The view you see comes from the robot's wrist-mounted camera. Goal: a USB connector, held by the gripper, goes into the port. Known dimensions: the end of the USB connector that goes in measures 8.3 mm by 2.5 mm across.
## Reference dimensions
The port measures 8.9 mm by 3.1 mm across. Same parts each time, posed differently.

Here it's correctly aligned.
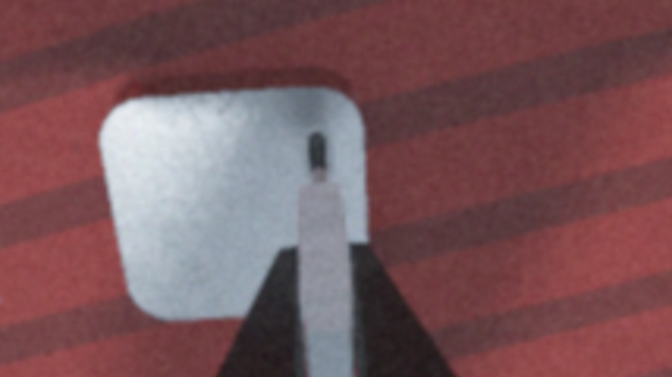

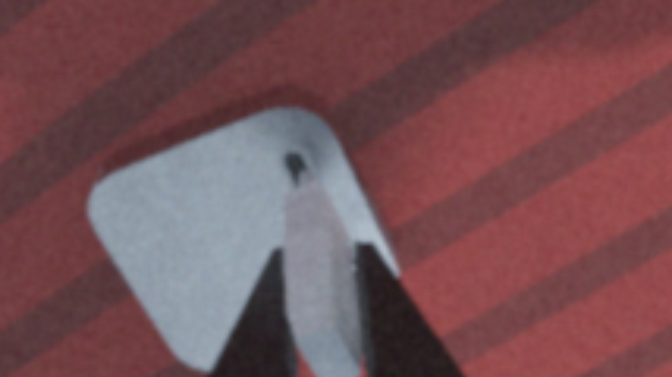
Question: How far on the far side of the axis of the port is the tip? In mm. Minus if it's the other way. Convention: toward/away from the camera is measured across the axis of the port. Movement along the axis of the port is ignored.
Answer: 0

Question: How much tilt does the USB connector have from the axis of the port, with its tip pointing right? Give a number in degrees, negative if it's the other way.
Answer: -1

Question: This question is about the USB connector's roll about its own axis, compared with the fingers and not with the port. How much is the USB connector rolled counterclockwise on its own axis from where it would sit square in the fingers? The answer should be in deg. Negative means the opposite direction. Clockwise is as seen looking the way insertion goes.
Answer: 22

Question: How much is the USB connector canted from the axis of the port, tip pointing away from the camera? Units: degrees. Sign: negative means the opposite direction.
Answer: 0

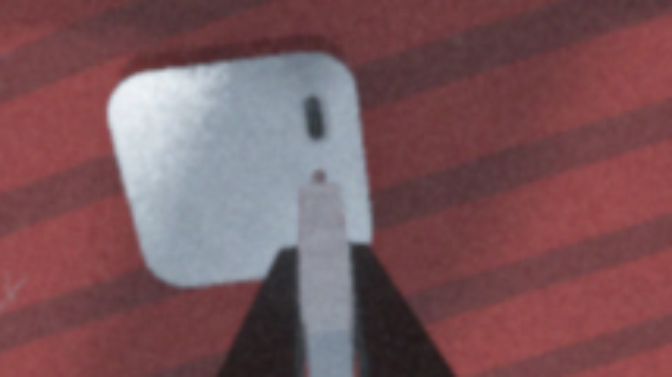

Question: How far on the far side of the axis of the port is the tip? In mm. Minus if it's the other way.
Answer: 2

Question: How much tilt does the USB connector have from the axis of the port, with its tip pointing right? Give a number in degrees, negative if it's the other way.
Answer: 0

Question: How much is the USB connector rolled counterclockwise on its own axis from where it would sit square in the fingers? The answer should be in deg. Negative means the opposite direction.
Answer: 0

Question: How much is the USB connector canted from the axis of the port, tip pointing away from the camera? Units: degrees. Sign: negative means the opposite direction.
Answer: 0

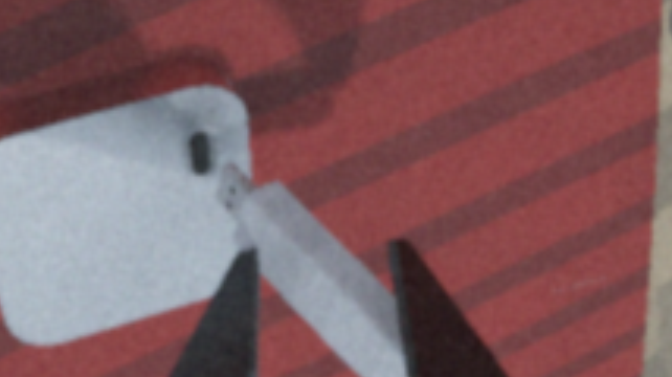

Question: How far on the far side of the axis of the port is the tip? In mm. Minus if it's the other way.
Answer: 3

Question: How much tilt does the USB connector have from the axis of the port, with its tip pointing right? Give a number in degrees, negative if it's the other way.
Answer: -16

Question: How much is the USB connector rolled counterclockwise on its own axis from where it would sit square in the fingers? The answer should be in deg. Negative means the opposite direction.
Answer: -19

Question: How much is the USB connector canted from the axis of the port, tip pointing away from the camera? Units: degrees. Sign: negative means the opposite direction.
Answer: -19

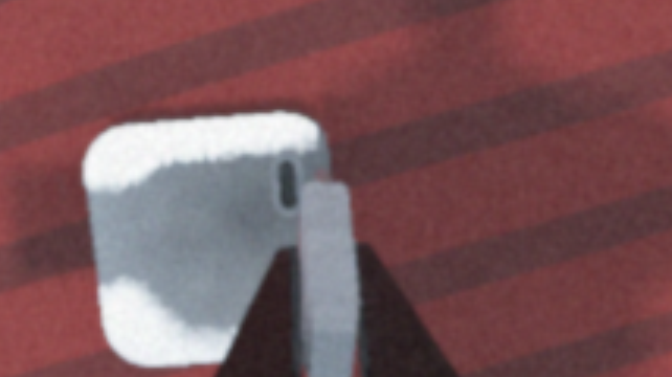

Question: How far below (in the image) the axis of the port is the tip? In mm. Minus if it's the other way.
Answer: -4

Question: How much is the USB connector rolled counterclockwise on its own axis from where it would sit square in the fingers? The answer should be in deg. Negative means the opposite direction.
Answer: -8

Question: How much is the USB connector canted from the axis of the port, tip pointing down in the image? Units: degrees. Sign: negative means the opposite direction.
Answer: -17

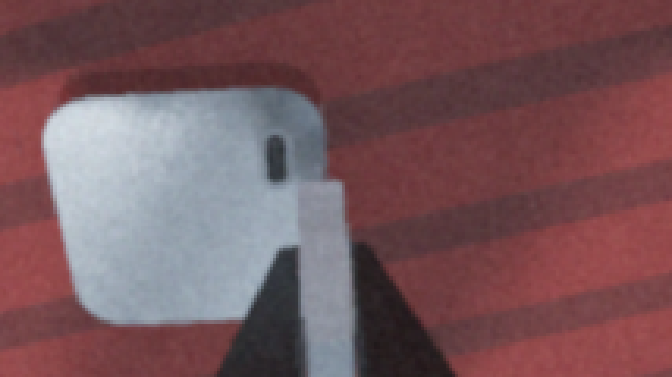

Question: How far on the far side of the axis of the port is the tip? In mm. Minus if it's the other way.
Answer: 5

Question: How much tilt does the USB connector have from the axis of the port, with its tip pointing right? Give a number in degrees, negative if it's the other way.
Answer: 0

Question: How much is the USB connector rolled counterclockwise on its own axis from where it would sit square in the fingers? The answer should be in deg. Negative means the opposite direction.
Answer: -1

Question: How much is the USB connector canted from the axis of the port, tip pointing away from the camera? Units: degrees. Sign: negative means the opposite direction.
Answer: 1

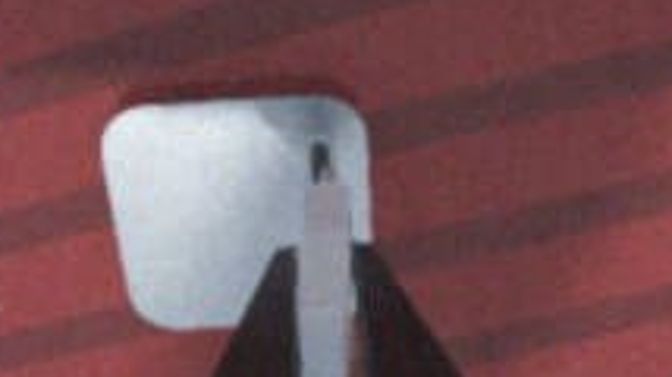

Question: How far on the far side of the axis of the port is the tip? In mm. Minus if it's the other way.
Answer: 0

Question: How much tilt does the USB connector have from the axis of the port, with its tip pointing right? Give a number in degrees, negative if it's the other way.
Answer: 2

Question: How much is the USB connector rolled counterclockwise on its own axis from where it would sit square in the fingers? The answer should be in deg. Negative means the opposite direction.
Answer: 0

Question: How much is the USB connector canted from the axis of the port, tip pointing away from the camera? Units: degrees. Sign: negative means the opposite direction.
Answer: 0

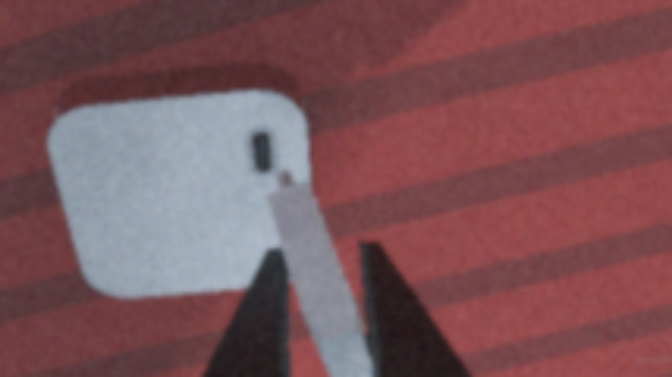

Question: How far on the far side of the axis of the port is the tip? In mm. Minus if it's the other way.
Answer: -3

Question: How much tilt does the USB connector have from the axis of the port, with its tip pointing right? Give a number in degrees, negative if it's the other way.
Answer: -8

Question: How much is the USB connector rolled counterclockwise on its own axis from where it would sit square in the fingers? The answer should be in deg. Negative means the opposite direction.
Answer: 14

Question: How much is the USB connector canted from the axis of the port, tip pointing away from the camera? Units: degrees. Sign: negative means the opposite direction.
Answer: 9
